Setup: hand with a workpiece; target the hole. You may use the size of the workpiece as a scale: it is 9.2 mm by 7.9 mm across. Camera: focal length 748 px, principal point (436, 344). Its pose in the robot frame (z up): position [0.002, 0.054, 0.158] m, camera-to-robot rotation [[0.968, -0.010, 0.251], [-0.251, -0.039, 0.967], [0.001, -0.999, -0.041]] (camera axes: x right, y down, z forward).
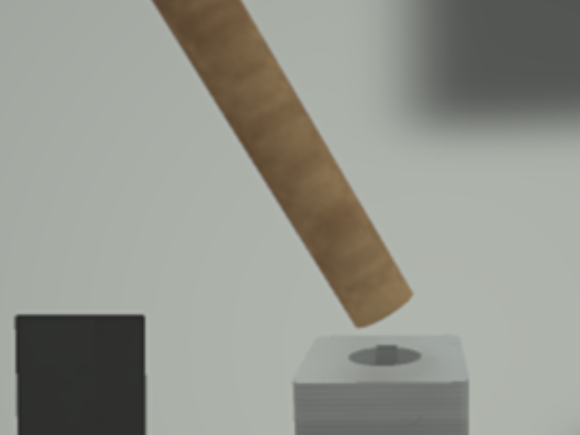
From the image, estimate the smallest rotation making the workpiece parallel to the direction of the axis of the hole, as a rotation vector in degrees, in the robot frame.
[2, 29, 6]
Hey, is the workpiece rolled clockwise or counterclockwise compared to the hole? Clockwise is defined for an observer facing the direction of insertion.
Counterclockwise
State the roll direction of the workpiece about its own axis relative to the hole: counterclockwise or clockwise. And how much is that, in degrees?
Counterclockwise, 22.3°
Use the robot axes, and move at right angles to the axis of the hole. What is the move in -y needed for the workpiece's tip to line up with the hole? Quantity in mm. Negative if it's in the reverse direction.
3.6
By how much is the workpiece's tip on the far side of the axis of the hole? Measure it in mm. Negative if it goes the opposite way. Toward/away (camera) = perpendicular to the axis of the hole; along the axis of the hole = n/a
3.7
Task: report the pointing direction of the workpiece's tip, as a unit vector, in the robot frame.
[0.54, 0.13, -0.83]
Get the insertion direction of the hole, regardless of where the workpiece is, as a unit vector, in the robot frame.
[0.05, 0.20, -0.98]
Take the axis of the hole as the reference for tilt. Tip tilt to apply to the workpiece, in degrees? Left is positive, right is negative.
+29.2°
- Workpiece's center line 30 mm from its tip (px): (239, 70)
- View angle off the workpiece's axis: 77.0°
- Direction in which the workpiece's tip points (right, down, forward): [0.49, 0.82, 0.30]
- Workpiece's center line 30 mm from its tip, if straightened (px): (378, 35)
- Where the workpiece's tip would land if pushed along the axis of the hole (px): (384, 348)
